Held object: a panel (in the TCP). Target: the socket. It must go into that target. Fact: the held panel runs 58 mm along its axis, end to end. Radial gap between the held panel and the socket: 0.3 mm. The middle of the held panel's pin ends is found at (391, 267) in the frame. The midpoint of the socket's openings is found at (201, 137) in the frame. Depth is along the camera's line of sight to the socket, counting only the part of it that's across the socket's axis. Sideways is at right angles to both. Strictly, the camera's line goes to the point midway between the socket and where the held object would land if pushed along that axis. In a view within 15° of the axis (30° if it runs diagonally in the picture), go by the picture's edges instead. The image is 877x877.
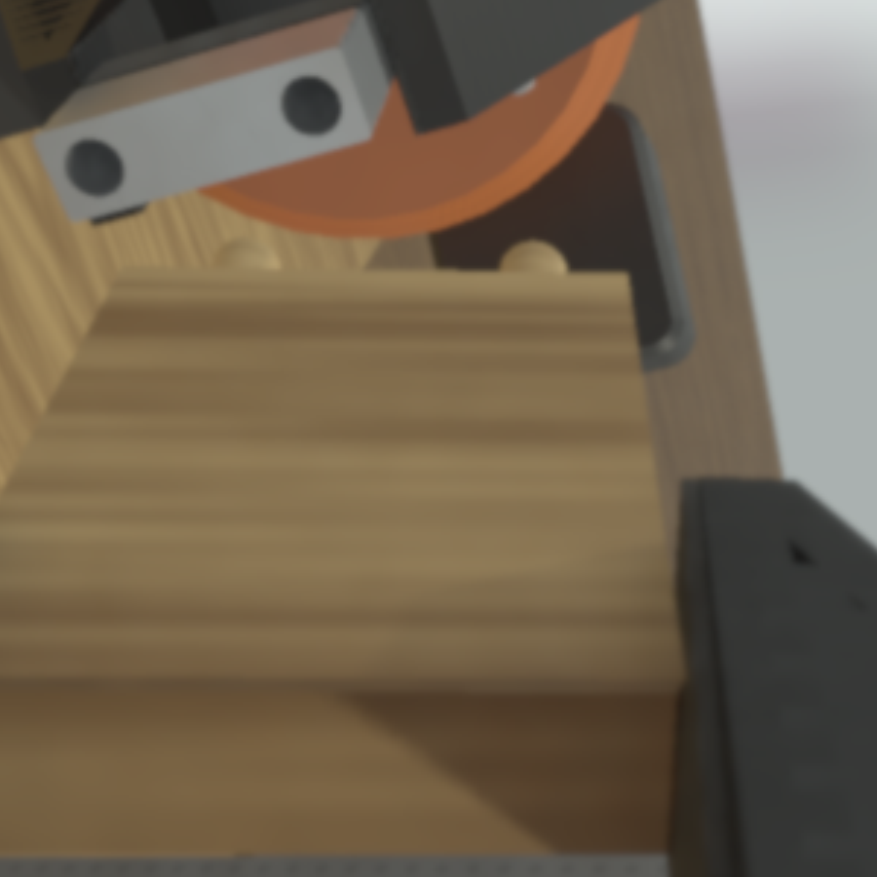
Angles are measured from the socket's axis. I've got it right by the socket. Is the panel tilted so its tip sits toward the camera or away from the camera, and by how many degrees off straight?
Tip away from the camera, 2°

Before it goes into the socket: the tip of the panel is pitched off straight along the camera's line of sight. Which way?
Away from the lens

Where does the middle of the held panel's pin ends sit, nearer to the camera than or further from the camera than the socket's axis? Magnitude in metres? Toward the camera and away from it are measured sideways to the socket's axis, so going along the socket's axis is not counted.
0.010 m nearer

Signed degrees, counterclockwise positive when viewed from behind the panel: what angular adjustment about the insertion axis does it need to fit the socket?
+18

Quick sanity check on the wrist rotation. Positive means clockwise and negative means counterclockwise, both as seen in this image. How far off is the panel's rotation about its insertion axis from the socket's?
18°

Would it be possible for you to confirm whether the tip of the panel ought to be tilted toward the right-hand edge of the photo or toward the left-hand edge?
It ought to be tilted toward the right-hand edge.

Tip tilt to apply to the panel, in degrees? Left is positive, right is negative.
-2°
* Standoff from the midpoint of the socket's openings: 0.029 m
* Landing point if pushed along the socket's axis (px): (432, 135)
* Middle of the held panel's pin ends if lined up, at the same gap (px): (113, 269)
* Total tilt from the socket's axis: 3 degrees
